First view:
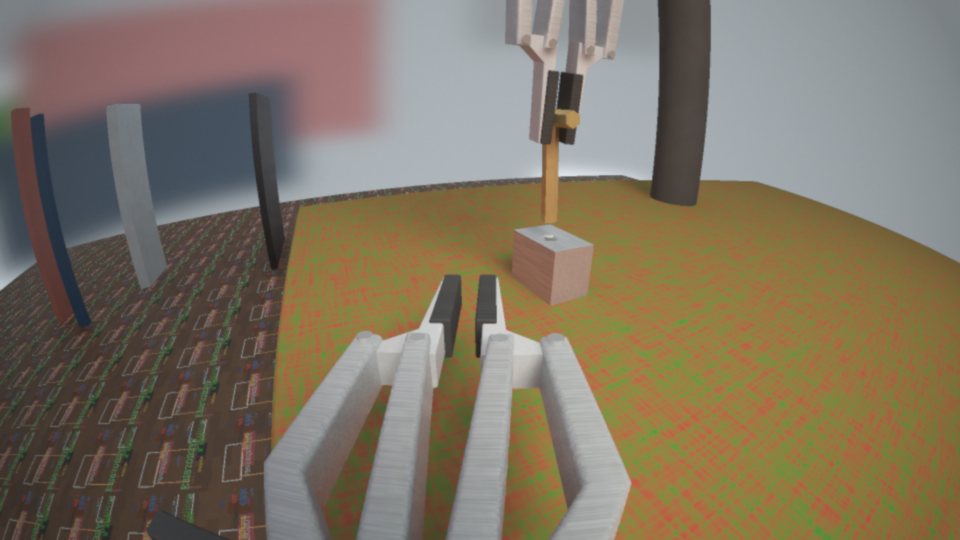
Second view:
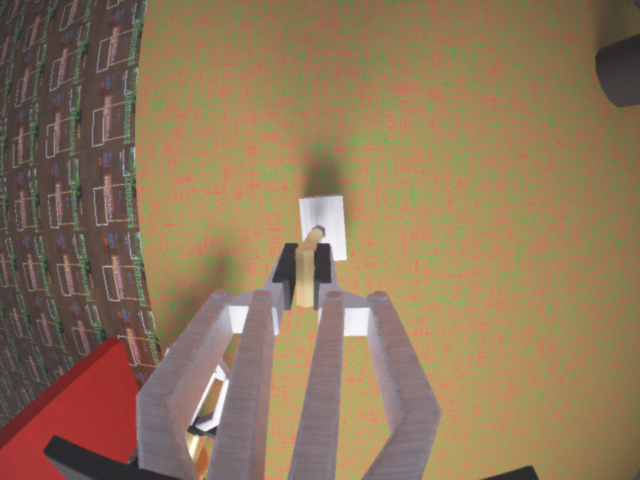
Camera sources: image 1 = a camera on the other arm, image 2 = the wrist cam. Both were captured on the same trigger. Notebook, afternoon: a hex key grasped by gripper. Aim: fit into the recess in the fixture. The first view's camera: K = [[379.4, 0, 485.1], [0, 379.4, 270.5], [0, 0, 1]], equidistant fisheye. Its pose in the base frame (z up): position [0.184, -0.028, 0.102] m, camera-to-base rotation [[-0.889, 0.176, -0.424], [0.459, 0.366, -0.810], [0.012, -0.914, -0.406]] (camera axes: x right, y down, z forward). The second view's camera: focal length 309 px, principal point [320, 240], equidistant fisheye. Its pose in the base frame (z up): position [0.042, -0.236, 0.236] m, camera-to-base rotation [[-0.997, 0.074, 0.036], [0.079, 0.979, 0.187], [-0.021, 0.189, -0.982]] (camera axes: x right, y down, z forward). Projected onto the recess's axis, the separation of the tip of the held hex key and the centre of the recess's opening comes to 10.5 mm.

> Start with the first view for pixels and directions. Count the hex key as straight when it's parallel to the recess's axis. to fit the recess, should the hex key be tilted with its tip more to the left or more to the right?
left
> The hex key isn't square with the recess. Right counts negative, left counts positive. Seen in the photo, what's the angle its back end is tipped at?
2°
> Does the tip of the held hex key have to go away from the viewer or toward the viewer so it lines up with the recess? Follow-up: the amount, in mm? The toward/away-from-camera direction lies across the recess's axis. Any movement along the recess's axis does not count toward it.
away, 1 mm
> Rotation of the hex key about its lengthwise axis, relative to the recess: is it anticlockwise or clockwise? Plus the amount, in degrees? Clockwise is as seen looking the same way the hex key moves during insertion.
clockwise, 4°
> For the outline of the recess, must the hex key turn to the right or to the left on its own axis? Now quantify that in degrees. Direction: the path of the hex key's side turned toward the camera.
right, 4°
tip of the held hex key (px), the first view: [548, 221]
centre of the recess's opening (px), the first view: [549, 238]
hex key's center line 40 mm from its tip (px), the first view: [550, 155]
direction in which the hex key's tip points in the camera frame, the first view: [0.03, 0.90, 0.42]
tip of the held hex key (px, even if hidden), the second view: [316, 235]
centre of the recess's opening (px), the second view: [318, 232]
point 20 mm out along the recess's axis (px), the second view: [317, 237]
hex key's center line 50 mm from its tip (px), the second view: [308, 253]
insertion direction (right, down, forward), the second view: [0.02, -0.19, 0.98]
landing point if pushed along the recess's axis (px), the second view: [316, 232]
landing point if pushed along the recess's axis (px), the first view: [547, 238]
